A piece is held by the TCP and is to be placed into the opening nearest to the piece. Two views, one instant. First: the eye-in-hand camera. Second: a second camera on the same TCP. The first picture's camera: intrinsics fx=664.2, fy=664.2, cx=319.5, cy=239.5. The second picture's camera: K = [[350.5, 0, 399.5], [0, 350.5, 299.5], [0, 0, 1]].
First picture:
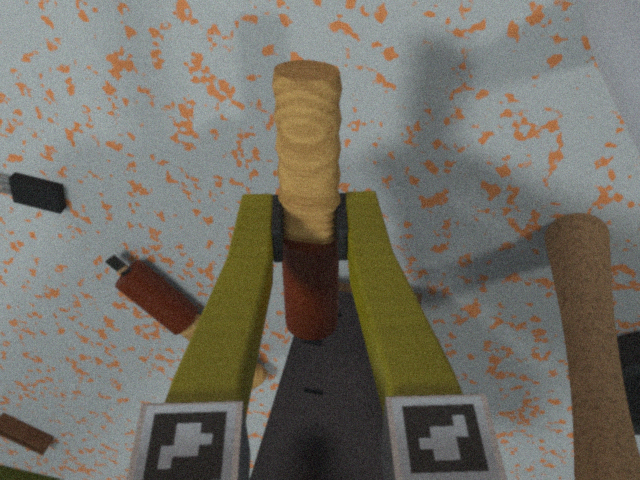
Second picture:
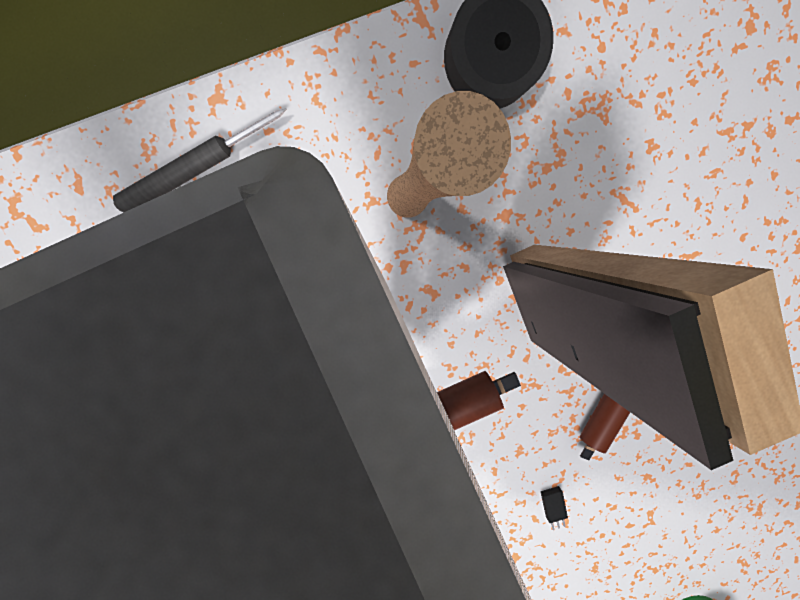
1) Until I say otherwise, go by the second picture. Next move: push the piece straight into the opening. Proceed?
Yes. It's lined up and straight, so push it straight in.
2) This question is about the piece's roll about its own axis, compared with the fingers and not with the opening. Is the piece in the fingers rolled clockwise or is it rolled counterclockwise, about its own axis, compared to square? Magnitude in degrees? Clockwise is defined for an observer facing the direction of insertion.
clockwise, 13 degrees
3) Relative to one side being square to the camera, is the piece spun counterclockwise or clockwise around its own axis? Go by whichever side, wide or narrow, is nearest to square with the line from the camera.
clockwise
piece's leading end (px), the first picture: (312, 343)
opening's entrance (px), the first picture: (313, 391)
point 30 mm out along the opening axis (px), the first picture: (312, 325)
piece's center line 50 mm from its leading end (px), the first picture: (309, 203)
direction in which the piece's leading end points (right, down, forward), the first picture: [0.01, 0.76, 0.65]
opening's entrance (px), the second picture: (574, 353)
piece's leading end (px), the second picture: (517, 378)
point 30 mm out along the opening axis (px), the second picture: (498, 386)
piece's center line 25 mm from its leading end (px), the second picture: (454, 406)
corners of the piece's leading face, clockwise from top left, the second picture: (514, 371), (515, 372), (521, 385), (519, 384)
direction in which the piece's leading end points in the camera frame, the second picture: [0.91, -0.41, -0.02]
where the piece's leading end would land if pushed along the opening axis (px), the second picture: (574, 353)
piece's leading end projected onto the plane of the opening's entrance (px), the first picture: (313, 391)
